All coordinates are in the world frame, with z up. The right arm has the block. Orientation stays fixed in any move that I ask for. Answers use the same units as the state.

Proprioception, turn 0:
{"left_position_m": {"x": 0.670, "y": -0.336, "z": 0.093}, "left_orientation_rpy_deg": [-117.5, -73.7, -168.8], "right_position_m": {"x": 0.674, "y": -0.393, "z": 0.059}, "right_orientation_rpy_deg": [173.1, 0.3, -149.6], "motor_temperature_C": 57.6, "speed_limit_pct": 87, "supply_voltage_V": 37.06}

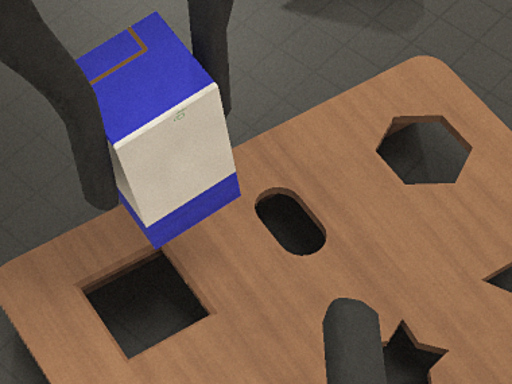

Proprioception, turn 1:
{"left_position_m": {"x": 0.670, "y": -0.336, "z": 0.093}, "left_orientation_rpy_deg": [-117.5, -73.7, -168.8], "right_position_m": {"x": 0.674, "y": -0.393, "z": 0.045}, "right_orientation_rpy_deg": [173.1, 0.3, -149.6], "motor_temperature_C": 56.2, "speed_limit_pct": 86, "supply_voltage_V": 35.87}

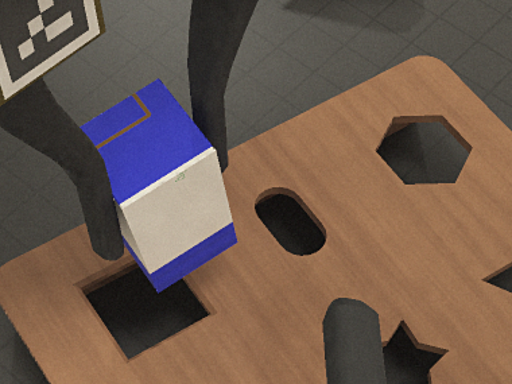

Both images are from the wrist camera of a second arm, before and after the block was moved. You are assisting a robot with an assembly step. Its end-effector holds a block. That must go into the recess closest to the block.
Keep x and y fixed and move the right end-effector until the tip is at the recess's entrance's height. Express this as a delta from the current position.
{"x": 0.000, "y": 0.000, "z": -0.013}
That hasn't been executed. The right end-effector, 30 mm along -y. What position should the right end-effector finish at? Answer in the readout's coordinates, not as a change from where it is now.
{"x": 0.674, "y": -0.423, "z": 0.045}
